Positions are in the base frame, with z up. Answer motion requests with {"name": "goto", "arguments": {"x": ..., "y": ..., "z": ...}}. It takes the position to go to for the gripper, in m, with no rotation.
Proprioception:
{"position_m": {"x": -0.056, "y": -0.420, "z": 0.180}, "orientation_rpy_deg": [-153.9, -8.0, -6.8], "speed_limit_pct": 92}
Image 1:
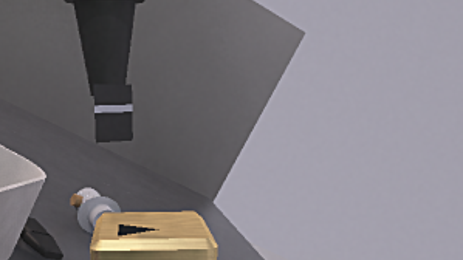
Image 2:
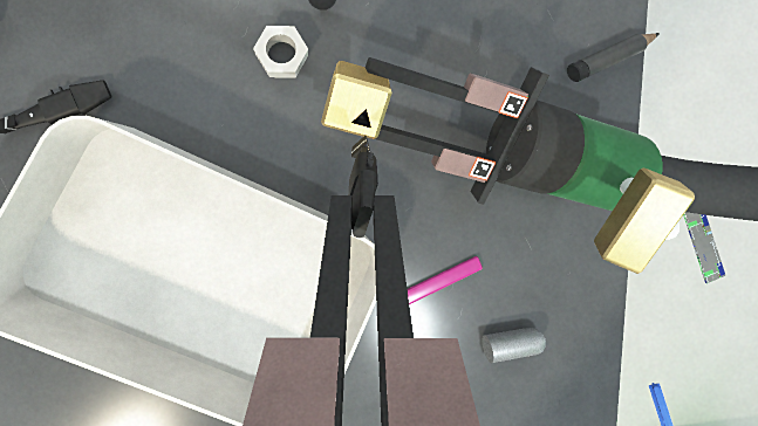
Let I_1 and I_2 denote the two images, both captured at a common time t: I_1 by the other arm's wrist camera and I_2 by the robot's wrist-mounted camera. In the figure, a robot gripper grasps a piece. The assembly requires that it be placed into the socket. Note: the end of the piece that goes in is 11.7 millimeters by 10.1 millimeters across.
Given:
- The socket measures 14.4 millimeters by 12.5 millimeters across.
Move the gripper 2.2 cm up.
{"name": "goto", "arguments": {"x": -0.056, "y": -0.420, "z": 0.202}}
